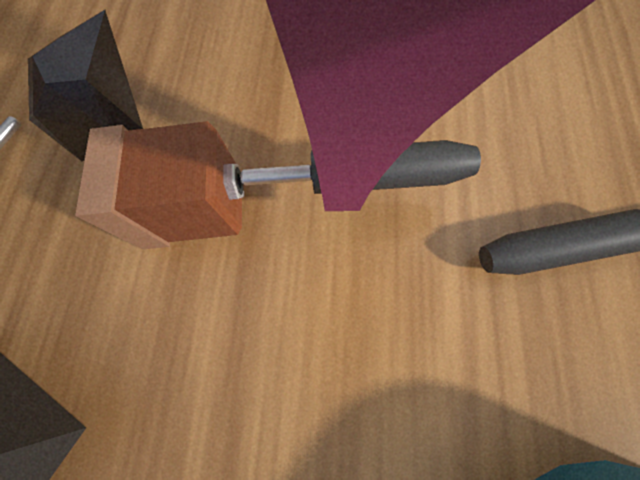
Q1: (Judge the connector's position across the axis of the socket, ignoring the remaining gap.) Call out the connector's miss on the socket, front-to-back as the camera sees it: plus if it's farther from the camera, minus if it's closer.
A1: -4 mm
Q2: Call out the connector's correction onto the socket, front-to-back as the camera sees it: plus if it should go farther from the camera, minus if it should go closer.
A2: +4 mm
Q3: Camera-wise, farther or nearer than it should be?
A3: Nearer
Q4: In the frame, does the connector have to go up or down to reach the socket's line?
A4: It has to go down in the frame.
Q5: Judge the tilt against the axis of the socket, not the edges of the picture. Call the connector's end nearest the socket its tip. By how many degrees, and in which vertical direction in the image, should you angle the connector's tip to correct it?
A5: 2° down
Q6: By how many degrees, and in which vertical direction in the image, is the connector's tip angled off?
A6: 2° up
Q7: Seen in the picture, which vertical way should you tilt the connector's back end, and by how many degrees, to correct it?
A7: Up, 2°
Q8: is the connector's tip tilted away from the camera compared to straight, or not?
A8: yes
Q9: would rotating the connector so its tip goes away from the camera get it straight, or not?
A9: no
